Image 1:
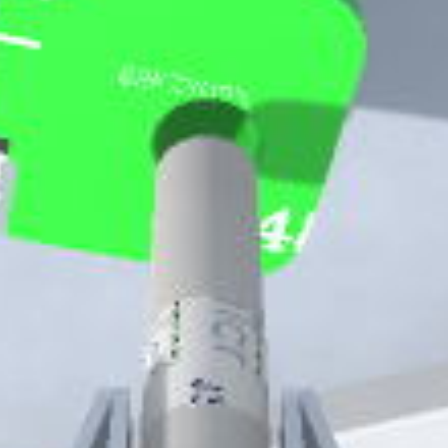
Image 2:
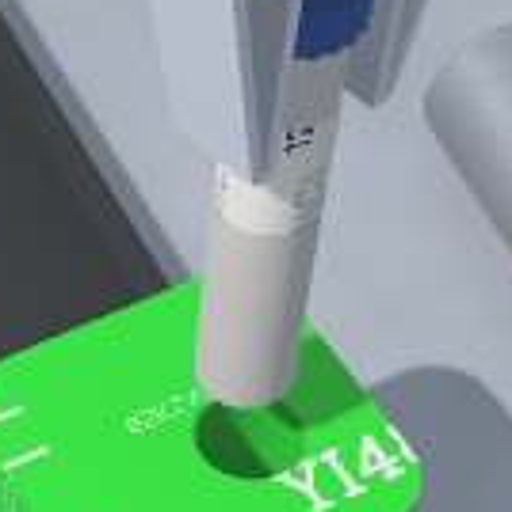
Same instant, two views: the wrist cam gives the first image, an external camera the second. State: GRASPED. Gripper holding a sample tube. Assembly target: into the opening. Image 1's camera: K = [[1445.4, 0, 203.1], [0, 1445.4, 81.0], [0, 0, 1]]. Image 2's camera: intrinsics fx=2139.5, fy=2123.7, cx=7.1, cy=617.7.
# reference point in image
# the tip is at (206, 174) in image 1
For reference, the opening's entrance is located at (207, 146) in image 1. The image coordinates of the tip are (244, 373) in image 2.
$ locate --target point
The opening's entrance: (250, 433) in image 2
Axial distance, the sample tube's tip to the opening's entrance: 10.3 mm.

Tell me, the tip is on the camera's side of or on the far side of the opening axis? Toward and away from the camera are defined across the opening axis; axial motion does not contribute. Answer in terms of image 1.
Camera's side
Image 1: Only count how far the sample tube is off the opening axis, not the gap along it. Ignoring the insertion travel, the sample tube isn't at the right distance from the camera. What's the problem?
It's too close to the camera.
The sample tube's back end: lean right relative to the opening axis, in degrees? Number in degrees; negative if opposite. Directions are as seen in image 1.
0
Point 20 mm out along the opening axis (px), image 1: (207, 235)
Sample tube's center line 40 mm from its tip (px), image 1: (205, 390)
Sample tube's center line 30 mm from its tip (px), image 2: (266, 209)
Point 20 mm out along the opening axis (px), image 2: (265, 334)
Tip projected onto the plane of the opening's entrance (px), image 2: (237, 422)
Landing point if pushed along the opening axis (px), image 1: (207, 131)
